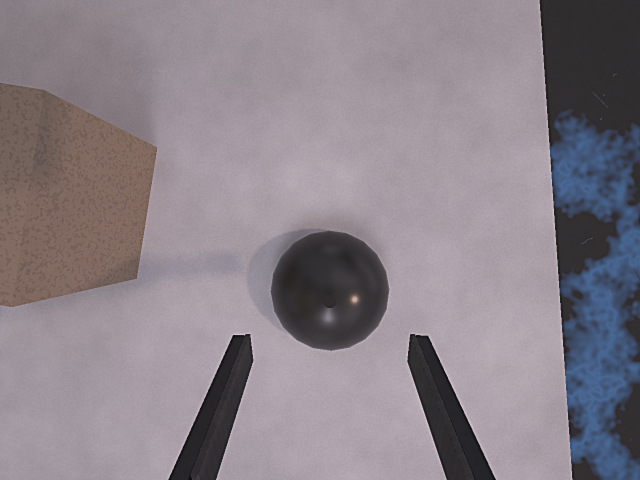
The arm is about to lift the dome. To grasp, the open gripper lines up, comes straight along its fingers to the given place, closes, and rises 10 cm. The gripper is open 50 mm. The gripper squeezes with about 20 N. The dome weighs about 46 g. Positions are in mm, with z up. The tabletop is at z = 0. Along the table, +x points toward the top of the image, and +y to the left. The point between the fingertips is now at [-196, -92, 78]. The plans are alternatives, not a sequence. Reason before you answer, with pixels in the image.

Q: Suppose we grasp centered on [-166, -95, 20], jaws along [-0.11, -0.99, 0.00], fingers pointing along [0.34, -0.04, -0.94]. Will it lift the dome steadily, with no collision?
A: Open fingertips: [286, 242] and [384, 253]
Their height above the table: 20 mm
Way in: clear.
The fingers overlap it by 12 mm from their tips.
They meet a corner or a slope.
That's too steep for friction to hold.
Answer: No.

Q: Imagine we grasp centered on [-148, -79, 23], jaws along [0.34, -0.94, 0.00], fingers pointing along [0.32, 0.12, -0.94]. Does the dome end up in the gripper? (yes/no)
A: Open fingertips: [255, 229] and [350, 195]
Their height above the table: 23 mm
Way in: clear.
Between the pads: nothing. They close 11 mm to the side of it.
Answer: no

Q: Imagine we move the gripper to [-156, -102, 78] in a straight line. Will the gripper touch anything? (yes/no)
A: Path of the gripper's tip: [329, 347] to [361, 223]
Height above the table: 78 mm to 78 mm
Nothing is in the way.
Answer: no
